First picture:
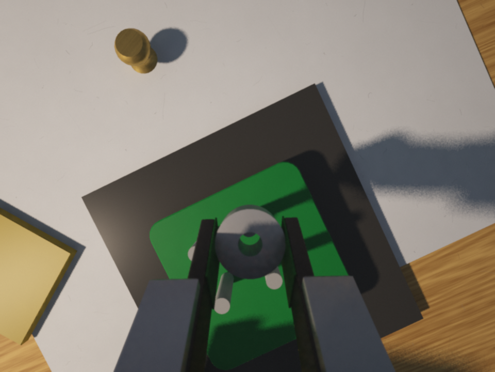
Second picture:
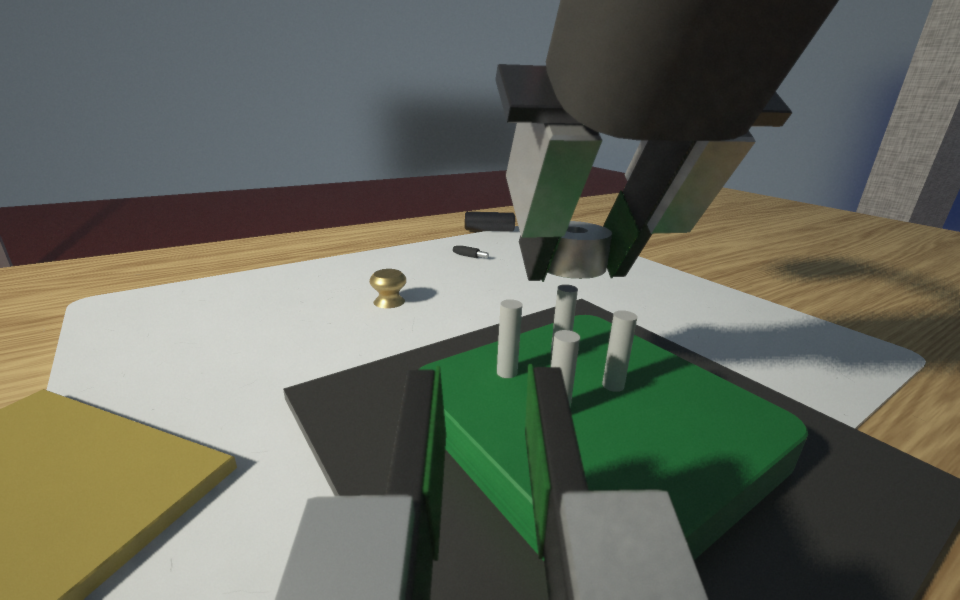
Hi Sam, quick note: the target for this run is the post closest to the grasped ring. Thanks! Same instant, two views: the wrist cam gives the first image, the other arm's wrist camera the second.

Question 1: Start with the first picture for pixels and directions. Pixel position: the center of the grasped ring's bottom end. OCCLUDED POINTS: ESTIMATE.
(249, 234)

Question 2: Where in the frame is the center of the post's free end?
(248, 228)

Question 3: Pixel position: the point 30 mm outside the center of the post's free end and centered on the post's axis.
(249, 244)

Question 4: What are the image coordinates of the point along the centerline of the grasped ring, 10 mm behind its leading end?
(250, 239)

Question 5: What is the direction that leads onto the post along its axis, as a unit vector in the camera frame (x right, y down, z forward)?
[0.00, -0.04, 1.00]

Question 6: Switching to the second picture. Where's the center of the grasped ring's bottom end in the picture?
(571, 266)

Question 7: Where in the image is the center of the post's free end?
(567, 288)

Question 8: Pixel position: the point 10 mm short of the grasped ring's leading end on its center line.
(573, 245)

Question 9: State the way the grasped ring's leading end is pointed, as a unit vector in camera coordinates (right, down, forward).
[-0.03, 0.91, 0.41]

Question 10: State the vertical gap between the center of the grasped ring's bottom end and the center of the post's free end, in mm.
11.2

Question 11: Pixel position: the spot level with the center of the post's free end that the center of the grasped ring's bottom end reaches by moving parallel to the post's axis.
(568, 288)

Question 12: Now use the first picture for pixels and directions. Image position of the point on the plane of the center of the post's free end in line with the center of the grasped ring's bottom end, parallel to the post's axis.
(249, 229)
